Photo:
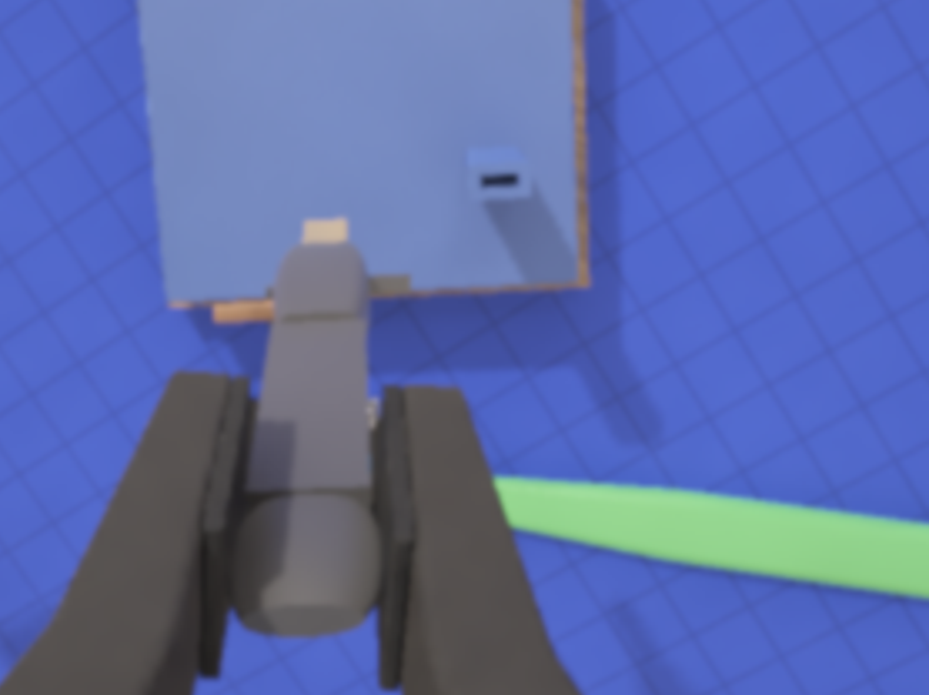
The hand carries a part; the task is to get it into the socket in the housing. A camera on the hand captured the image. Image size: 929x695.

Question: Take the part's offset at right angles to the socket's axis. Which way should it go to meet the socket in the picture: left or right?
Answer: Right
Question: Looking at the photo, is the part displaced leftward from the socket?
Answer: Yes
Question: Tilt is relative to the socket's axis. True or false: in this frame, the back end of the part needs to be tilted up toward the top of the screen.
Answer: True
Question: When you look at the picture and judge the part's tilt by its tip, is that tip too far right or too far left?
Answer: The tip is too far left.
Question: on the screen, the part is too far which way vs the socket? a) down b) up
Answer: a
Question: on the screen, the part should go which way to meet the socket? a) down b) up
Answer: b
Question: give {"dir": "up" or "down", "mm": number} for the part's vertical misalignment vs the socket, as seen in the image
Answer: {"dir": "down", "mm": 2.2}
